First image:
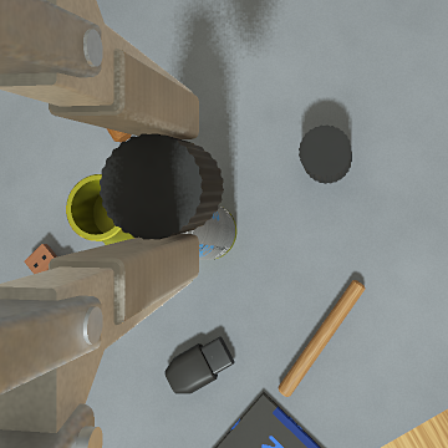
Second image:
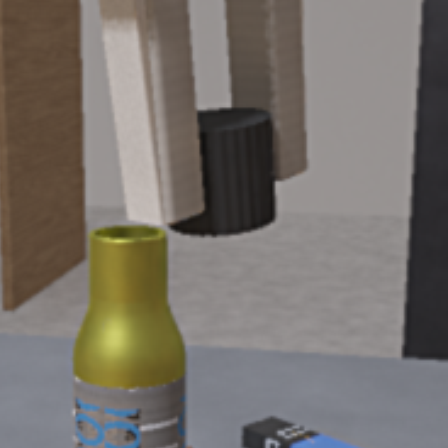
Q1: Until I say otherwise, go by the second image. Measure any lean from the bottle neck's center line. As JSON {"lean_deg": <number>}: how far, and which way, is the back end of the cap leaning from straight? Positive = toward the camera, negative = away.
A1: {"lean_deg": 5.8}
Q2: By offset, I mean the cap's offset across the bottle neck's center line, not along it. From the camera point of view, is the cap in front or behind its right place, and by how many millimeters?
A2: In front, 12 mm
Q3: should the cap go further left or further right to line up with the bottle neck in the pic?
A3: further left
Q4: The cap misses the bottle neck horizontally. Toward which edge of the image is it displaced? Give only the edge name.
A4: right
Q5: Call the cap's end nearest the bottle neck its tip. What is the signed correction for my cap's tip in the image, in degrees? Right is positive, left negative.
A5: -4.8°
